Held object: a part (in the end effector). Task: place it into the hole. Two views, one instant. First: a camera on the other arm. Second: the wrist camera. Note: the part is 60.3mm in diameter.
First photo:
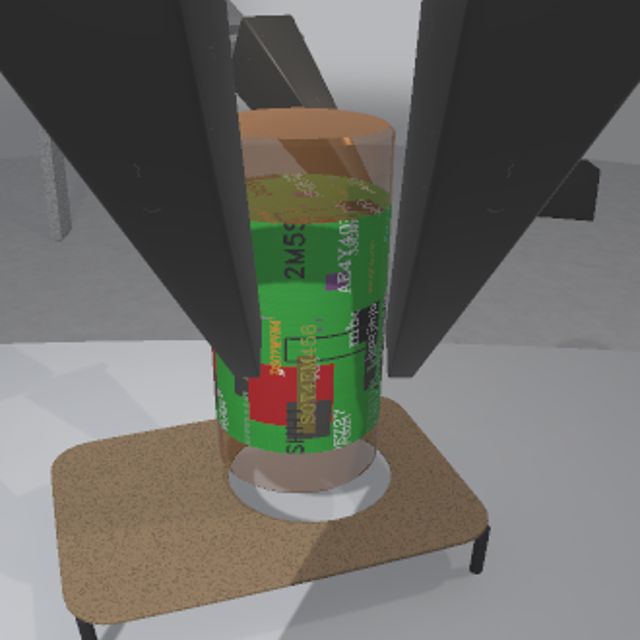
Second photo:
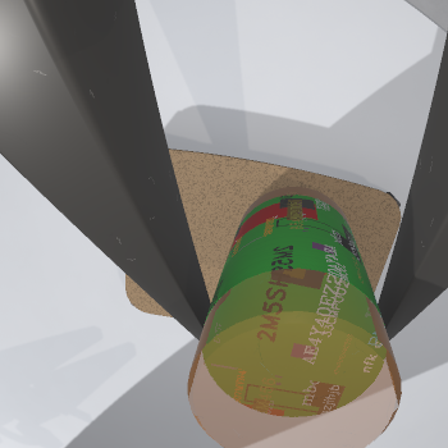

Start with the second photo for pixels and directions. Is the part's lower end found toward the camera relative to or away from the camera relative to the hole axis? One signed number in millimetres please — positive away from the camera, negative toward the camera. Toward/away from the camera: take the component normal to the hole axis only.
-9.6

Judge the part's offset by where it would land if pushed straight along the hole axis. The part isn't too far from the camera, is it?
No, it isn't.
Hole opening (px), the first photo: (309, 468)
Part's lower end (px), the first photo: (297, 448)
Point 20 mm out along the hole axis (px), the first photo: (309, 423)
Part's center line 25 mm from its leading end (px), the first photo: (297, 391)
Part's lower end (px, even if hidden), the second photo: (294, 239)
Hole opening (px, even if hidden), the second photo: (293, 253)
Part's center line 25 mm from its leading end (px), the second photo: (294, 258)
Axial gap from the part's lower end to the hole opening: 3.5 mm
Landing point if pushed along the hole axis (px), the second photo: (294, 237)
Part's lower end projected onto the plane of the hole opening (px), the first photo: (298, 455)

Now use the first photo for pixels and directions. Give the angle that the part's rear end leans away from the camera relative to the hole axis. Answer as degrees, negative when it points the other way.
-1
